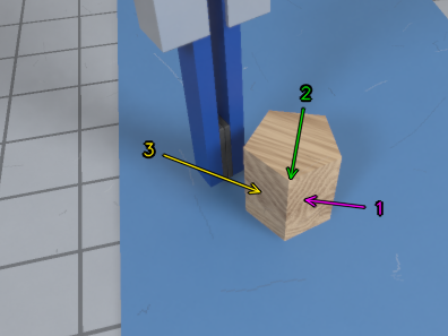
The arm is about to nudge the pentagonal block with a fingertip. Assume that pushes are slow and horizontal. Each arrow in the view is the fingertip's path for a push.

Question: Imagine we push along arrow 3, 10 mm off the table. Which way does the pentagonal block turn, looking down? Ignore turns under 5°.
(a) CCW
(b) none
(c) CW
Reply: a
